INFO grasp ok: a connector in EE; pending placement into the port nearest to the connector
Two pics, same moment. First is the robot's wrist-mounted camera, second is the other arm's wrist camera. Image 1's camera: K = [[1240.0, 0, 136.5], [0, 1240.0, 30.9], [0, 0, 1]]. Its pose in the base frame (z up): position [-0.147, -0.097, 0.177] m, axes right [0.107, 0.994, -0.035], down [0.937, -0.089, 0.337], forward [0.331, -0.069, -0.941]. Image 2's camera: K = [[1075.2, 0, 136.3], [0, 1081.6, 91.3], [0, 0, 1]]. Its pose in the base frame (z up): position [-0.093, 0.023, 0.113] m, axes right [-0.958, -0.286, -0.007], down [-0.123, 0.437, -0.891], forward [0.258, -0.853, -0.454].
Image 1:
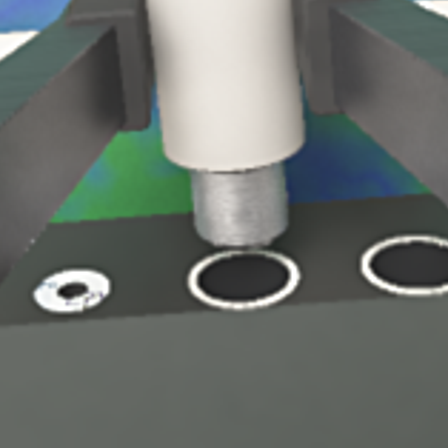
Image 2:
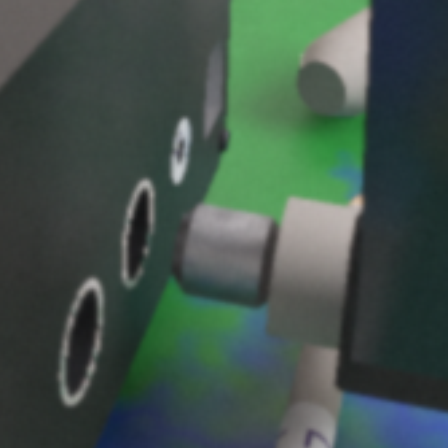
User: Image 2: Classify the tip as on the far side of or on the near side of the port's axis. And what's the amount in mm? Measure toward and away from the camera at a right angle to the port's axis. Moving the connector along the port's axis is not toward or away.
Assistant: 0 mm

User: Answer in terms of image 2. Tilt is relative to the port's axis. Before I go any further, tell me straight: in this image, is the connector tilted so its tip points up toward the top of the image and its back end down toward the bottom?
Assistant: Yes

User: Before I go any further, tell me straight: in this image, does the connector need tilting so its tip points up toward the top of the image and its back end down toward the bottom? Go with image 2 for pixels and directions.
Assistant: No
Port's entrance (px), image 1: (243, 277)
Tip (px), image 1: (243, 235)
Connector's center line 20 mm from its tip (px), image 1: (229, 100)
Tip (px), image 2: (179, 246)
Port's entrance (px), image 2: (138, 233)
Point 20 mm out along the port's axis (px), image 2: (279, 256)
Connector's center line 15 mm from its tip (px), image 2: (286, 267)
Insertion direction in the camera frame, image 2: [-0.96, -0.12, 0.26]
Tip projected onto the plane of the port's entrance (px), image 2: (137, 239)
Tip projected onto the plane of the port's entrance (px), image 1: (246, 274)
